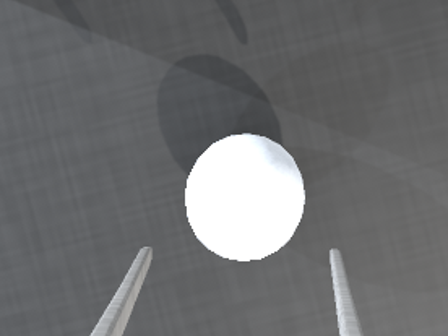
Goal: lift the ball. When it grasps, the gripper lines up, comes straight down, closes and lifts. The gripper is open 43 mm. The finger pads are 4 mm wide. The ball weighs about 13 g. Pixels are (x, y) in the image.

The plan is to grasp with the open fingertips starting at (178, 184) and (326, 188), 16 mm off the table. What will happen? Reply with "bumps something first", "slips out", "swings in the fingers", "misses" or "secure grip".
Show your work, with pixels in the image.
Way in: clear.
The fingers overlap it by 18 mm from their tips.
Width at the pads: 33 mm
Once gripped, the pads press on it about 10° from head-on.
Weight: about 13 g
Center of mass: (245, 195), 3 mm horizontally from the middle of where it's gripped
The pads can hold that.
Answer: secure grip
